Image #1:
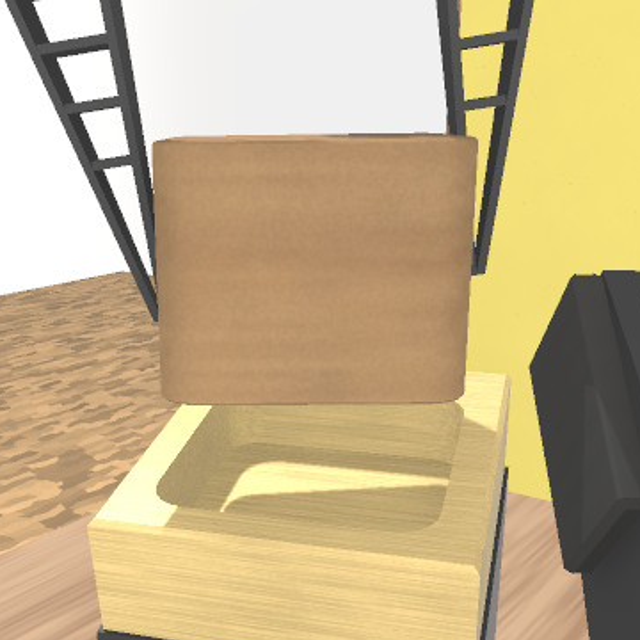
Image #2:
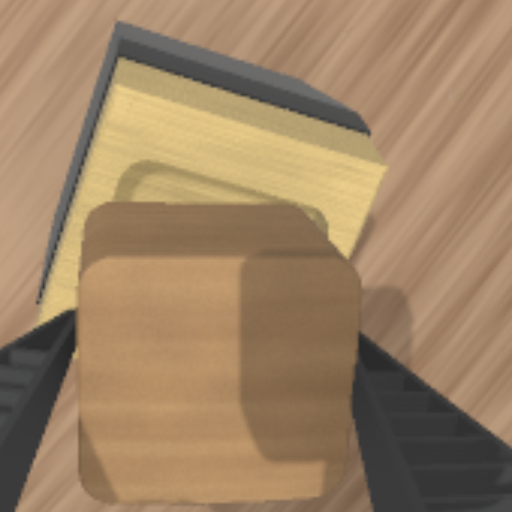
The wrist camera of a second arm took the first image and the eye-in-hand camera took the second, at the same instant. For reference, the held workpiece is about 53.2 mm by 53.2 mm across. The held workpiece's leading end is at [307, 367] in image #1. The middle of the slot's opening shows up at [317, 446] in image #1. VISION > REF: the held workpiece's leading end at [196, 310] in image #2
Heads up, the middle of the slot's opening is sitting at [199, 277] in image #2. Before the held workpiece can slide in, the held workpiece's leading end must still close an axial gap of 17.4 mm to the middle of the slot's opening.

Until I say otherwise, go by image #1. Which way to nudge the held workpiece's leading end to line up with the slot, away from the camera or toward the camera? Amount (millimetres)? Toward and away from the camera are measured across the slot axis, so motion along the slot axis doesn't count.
toward, 0.5 mm
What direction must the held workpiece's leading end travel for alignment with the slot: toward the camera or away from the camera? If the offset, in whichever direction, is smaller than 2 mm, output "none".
none
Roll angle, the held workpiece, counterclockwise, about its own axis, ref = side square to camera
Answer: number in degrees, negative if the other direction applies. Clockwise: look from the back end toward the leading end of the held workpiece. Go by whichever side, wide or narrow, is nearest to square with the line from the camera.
2.3
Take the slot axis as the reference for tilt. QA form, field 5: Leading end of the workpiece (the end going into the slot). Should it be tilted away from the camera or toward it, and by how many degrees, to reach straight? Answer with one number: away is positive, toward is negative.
10.6°
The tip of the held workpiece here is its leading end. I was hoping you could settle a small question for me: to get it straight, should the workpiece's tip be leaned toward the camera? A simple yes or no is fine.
No
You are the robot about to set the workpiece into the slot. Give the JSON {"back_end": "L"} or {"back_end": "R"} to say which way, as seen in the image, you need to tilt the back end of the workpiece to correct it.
{"back_end": "L"}
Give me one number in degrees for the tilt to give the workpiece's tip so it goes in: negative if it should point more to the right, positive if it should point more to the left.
-2.1°
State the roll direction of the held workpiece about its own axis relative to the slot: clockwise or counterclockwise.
counterclockwise
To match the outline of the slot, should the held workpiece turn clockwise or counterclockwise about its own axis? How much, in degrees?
clockwise, 16.1°
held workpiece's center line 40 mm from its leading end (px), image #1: [309, 155]
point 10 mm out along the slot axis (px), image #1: [316, 402]
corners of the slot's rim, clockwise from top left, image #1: [230, 380], [468, 398], [435, 537], [143, 502]
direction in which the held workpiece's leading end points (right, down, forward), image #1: [0.01, 0.95, 0.30]
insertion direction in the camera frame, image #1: [0.06, 0.88, 0.47]
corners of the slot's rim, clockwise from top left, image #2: [128, 152], [337, 213], [262, 384], [67, 334]
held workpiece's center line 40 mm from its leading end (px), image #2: [217, 382]
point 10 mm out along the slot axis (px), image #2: [201, 297]
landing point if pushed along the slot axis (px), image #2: [193, 275]
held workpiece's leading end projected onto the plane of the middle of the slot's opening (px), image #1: [310, 445]
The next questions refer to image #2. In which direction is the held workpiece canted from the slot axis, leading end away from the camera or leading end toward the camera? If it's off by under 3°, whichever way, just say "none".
away
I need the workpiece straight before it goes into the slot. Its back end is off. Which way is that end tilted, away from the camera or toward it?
Toward the camera.
